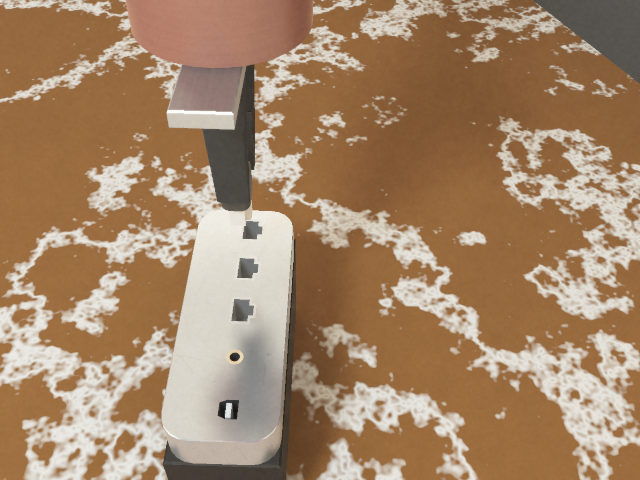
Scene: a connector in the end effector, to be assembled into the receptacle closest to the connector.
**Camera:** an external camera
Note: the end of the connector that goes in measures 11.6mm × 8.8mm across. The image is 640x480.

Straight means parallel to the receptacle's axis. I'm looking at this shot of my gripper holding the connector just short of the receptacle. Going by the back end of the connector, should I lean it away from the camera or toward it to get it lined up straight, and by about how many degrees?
Away from the camera, 9°
